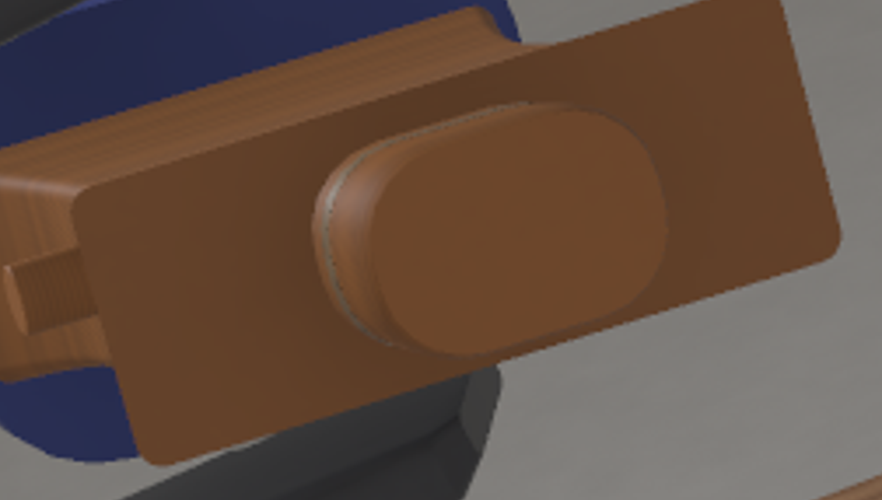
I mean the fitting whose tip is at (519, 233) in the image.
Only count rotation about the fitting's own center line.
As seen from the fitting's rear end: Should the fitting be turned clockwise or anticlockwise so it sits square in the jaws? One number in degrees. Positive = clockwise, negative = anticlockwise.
14

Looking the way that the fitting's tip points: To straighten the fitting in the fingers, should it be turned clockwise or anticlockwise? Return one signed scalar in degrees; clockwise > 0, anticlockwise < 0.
14

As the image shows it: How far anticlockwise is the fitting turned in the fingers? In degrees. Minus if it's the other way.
-14
